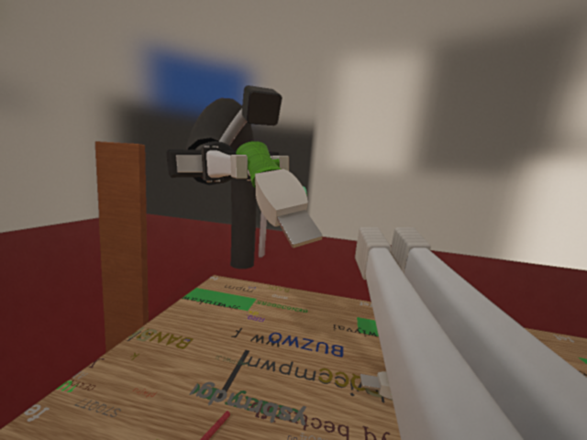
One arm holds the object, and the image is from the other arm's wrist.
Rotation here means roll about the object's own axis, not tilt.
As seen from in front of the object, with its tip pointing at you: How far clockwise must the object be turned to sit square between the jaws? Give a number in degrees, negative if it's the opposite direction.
9
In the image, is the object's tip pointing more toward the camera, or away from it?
toward
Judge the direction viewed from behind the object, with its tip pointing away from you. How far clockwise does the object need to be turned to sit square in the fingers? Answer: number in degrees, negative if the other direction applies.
-9
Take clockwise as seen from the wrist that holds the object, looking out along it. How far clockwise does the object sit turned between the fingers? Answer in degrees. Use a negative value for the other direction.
9
